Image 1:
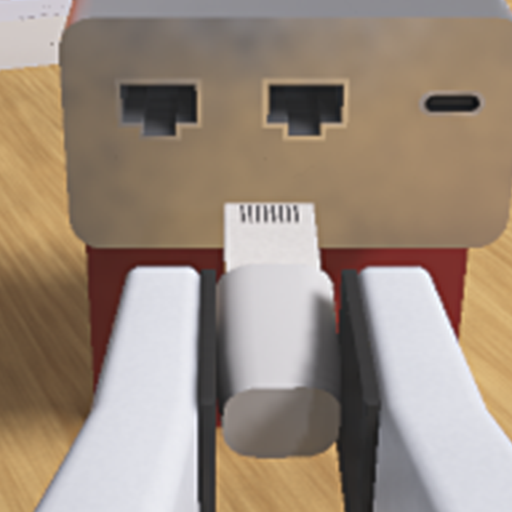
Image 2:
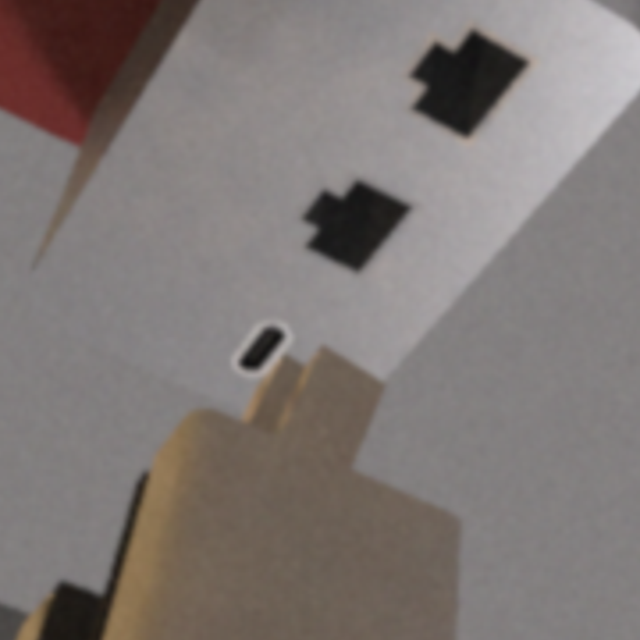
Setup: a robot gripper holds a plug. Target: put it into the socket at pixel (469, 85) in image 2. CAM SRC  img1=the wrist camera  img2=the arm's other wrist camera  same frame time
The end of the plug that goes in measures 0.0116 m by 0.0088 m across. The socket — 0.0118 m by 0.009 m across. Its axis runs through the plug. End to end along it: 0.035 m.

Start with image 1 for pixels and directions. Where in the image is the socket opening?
[158, 103]
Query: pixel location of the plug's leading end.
[268, 222]
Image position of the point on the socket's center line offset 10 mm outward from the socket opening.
[155, 131]
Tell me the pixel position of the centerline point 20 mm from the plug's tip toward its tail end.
[275, 329]
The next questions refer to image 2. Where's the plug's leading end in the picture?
[324, 398]
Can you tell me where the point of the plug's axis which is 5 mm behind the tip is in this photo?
[307, 436]
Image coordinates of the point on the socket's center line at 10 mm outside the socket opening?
[462, 146]
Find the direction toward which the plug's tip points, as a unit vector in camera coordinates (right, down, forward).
[0.16, -0.60, 0.78]
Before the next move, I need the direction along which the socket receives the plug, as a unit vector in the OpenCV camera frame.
[0.01, -0.68, 0.73]
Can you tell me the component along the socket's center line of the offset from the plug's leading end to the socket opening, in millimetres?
32.2
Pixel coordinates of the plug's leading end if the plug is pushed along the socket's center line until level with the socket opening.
[366, 174]
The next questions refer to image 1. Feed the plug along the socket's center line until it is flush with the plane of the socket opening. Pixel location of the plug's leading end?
[260, 120]
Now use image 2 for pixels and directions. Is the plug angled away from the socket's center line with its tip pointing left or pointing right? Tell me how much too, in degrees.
10° right
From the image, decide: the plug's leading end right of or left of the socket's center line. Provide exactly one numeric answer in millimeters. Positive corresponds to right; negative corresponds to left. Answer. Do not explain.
-9.0
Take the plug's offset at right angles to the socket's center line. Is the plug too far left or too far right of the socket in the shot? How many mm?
Left, 9.0 mm
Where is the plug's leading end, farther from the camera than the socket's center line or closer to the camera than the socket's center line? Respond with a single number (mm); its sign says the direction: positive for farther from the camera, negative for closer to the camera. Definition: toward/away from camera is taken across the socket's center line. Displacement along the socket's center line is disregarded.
13.4
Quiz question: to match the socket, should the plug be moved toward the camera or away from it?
Toward it
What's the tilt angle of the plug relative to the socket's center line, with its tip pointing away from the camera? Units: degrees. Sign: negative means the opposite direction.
4
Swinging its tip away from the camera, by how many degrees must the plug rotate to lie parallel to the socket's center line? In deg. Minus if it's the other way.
-4
